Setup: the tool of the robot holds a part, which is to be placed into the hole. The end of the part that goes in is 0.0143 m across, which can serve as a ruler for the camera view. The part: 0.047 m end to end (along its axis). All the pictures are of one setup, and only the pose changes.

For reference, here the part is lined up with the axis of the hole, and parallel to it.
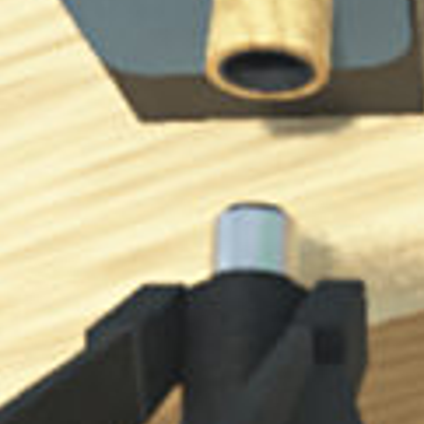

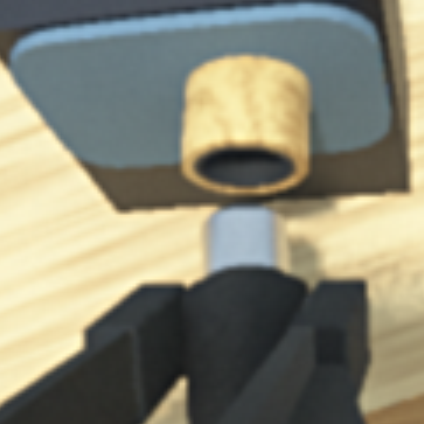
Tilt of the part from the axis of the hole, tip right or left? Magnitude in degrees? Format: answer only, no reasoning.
Left, 3°
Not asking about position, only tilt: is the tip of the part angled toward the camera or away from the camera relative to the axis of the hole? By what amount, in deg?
Away, 3°
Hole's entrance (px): (244, 167)
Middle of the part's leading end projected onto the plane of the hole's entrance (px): (244, 172)

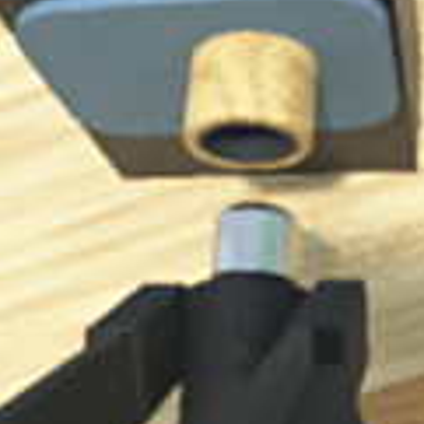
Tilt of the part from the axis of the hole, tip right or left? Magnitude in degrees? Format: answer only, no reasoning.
Right, 1°
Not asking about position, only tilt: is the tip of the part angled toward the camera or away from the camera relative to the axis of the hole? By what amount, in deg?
Toward, 1°
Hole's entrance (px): (247, 143)
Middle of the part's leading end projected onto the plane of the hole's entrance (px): (263, 150)

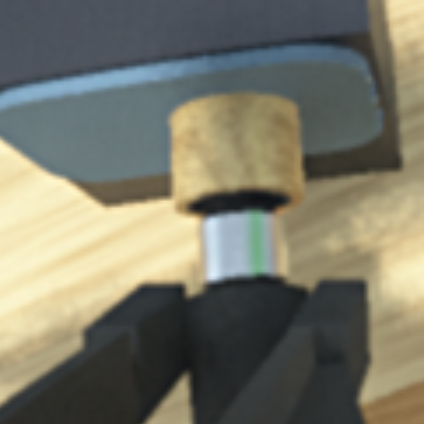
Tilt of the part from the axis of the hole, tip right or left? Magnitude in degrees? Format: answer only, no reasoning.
0°
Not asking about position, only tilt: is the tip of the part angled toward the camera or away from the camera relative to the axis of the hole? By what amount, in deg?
0°
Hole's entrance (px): (239, 203)
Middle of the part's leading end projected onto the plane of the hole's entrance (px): (239, 203)

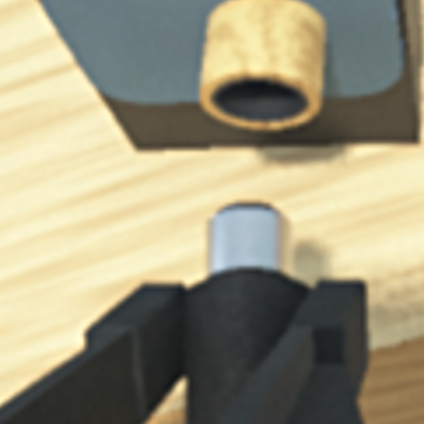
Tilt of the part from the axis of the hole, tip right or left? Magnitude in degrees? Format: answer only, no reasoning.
Left, 3°
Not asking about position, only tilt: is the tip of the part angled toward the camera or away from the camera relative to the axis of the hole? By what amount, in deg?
Away, 1°
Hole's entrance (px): (259, 101)
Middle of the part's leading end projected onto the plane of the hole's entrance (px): (258, 93)
